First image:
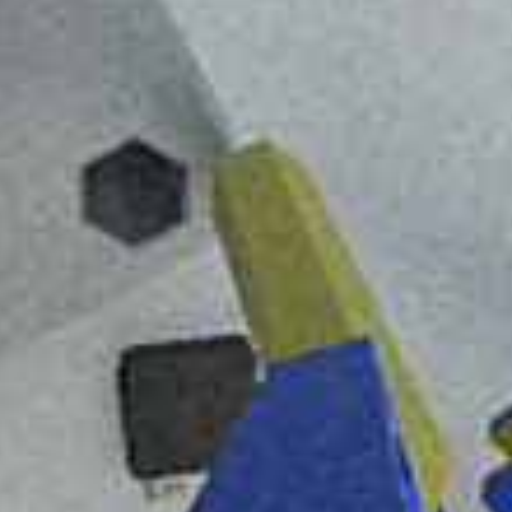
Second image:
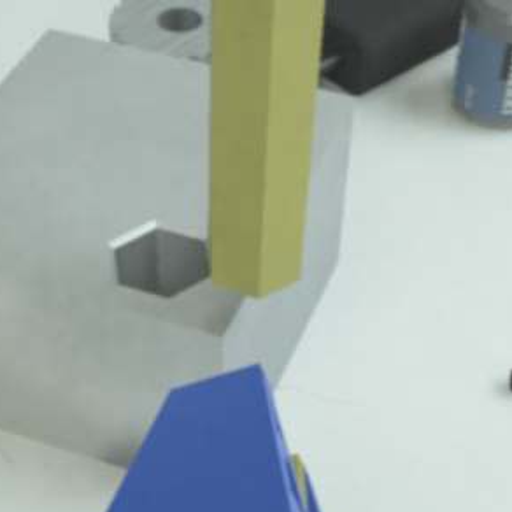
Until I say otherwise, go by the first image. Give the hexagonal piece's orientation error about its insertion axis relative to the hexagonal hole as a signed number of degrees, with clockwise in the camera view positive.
3.9°
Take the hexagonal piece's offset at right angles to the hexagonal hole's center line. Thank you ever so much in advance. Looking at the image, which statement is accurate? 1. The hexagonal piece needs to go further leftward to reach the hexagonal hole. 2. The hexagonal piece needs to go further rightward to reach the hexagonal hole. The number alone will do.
1
